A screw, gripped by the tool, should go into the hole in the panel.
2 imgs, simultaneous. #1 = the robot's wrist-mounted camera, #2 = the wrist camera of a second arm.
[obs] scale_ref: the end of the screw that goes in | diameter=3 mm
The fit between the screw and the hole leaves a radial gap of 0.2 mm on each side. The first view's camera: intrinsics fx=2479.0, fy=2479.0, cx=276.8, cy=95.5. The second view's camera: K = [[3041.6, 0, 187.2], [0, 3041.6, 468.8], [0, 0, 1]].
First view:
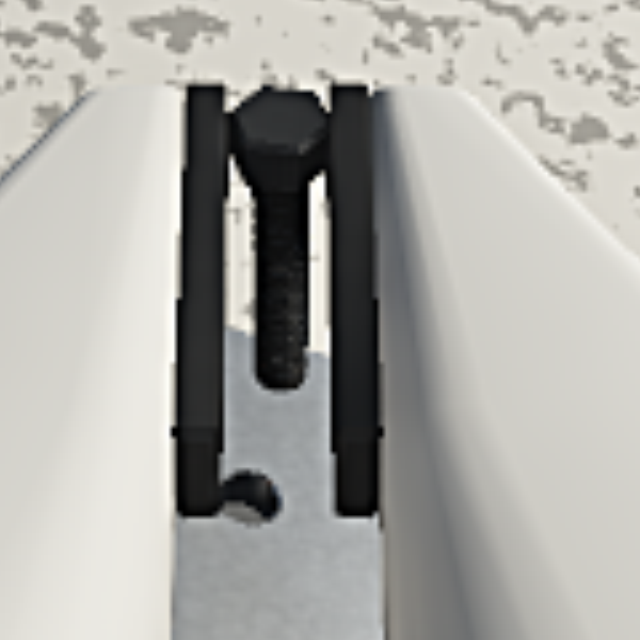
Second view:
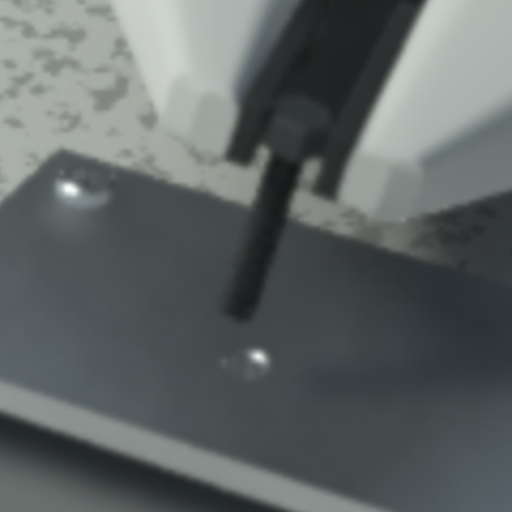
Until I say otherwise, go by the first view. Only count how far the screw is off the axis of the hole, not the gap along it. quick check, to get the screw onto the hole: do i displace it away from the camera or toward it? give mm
toward the camera, 3.1 mm
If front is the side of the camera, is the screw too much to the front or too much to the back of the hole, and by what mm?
Too much to the back, 3.1 mm.
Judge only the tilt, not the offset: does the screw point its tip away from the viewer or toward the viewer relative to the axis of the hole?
Away
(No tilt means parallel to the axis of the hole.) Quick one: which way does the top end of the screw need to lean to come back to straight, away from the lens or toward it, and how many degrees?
Away from the lens, 3°
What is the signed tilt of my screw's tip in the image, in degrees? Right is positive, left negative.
11°
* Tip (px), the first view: (280, 373)
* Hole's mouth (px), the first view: (248, 497)
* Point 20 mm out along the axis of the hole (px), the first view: (327, 244)
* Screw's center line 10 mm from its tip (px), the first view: (280, 244)
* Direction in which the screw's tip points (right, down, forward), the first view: [0.00, 0.74, 0.67]
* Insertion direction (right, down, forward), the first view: [-0.20, 0.73, 0.65]
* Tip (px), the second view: (235, 312)
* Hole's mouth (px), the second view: (245, 365)
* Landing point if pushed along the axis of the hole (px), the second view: (230, 384)
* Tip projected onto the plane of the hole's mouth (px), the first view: (255, 455)
